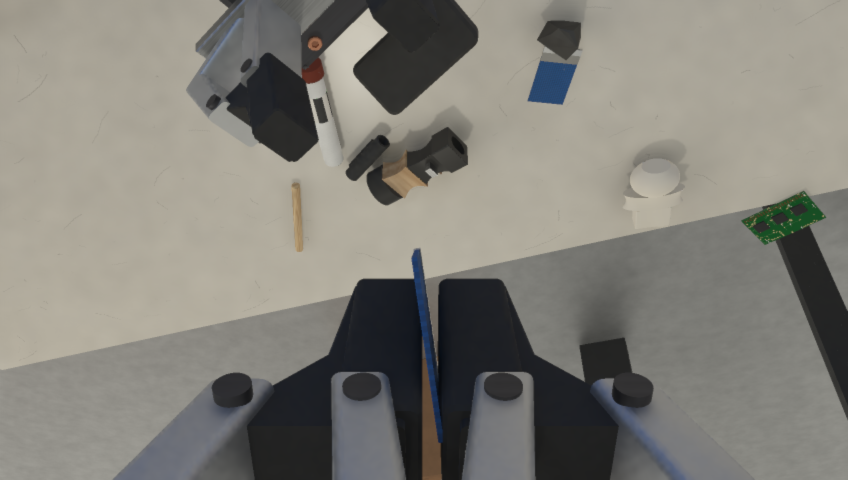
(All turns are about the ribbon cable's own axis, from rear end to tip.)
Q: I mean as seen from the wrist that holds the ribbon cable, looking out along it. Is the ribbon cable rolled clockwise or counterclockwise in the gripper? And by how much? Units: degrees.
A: 8° counterclockwise
